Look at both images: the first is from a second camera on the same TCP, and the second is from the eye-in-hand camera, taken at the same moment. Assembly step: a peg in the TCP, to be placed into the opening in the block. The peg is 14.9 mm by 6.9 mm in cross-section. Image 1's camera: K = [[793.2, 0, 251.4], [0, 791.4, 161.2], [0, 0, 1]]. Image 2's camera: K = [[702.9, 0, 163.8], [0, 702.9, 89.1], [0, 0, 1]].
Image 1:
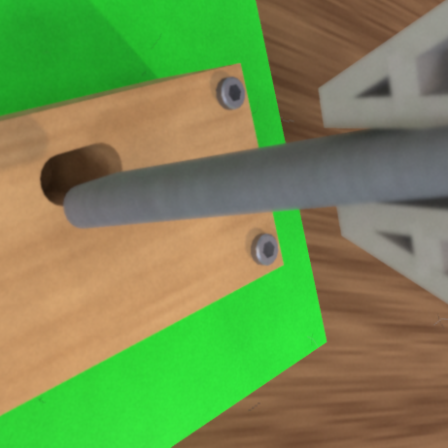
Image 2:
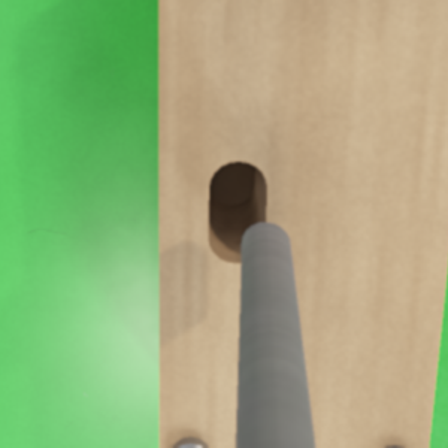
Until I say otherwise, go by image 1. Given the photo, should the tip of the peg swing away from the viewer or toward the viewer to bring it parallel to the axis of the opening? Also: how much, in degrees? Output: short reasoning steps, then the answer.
If it were straight, the peg would be seen about 35° from end-on
It's seen about 34° from end-on
Its rear end leans 35 - 34 = 1° toward the viewer, so its tip points away from the viewer
=> 1° toward
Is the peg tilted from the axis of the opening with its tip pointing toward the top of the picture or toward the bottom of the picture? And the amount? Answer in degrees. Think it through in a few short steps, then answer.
Tip at (103, 199)
50 mm back along its center line: (344, 167)
If it were straight, that would be at (350, 194)
The difference has a component of 27.8 px toward the top of the picture
At about 8.57 px/mm, that's 27.8 / 8.57 = 3.2 mm
Its rear end leans asin(3.2 / 50) = 4° that way, so its tip points toward the bottom of the picture
=> 4° down
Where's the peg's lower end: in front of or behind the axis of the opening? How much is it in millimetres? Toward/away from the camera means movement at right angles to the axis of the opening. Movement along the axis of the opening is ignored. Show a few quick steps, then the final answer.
Image 1: tip at (103, 199), opening at (82, 173)
Image 2: tip at (265, 271), opening at (237, 213)
Let g be the gap along the axis, d the offset away from image 1's camera, and s the offset downward in image 1
s ≈ 4.4 mm
In image 1 it looks 2.9 mm out along the axis: 0.55 g + 0.84 d - 0.02 s = 2.9
In image 2 it looks 8.4 mm out along the axis: 0.4 g - 0.85 d + 0.34 s = 8.4
Solving: g = 10.4 mm, d = -3.2 mm
=> 3.2 mm in front
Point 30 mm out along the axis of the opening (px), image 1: (197, 166)
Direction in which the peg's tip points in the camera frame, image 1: [-0.70, 0.11, 0.71]
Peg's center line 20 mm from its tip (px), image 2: (268, 355)
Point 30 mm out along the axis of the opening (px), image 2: (250, 319)
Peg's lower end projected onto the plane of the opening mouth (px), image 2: (259, 239)
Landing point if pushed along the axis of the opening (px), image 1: (67, 200)
